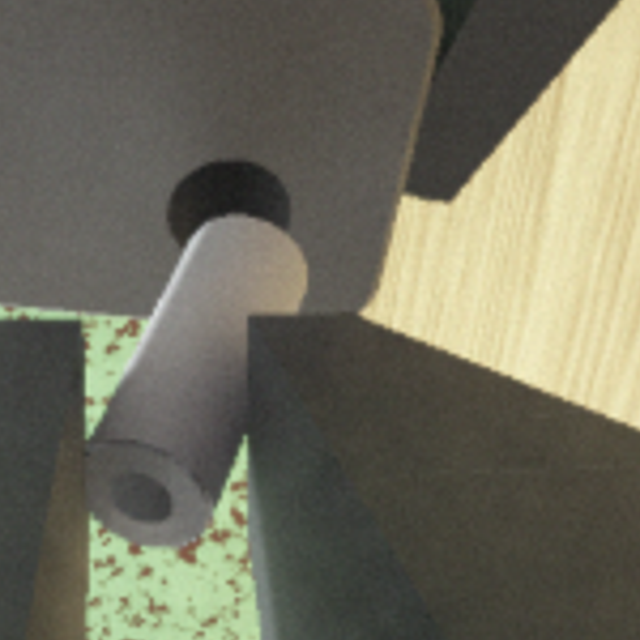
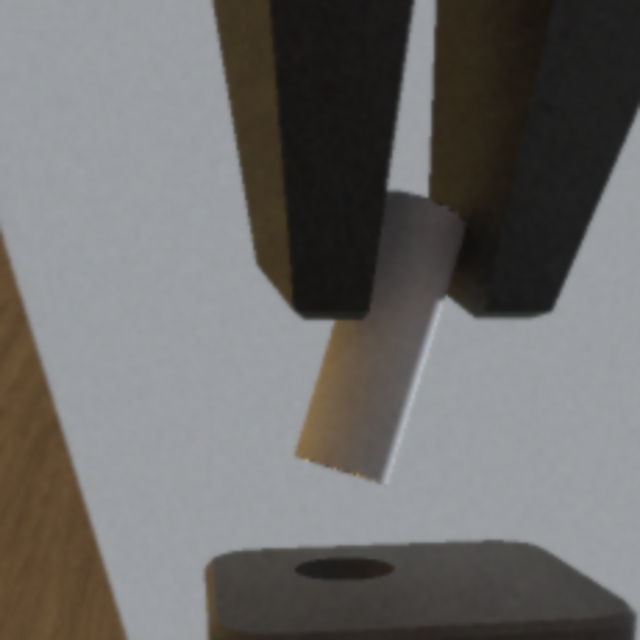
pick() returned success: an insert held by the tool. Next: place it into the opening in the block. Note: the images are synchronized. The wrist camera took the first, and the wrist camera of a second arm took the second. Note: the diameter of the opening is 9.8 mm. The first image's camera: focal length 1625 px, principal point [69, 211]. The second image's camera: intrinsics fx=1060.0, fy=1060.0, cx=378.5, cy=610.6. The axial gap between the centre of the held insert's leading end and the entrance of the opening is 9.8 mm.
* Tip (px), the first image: [247, 267]
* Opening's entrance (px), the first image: [228, 213]
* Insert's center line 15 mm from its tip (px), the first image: [187, 397]
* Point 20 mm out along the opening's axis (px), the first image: [248, 366]
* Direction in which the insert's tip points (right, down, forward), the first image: [0.35, -0.55, 0.76]
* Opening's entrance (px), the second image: [344, 568]
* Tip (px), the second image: [340, 470]
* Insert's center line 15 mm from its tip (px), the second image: [388, 313]
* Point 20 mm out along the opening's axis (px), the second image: [342, 357]
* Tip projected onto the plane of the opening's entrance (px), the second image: [341, 572]
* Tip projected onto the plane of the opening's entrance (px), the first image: [238, 198]
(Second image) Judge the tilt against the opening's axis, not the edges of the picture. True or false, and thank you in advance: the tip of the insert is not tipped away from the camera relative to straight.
True
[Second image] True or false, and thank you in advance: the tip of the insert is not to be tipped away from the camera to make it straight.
False
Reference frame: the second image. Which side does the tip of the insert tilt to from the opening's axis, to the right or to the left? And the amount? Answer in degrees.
Left, 18°
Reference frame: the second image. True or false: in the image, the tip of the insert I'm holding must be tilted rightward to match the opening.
True
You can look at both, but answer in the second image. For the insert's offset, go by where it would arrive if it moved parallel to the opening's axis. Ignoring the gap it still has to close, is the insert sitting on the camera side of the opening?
Yes
